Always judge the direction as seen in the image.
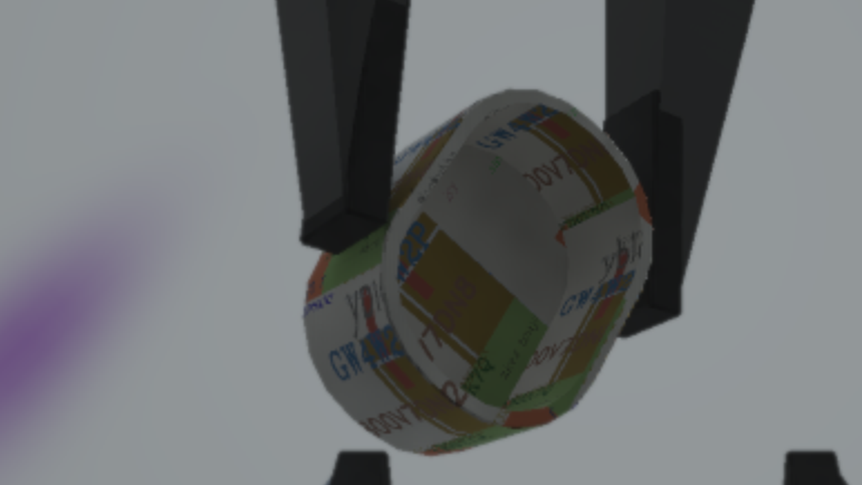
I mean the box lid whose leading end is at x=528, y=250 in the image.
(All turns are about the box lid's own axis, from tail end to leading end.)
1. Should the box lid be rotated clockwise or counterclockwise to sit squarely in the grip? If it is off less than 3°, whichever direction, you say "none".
Counterclockwise
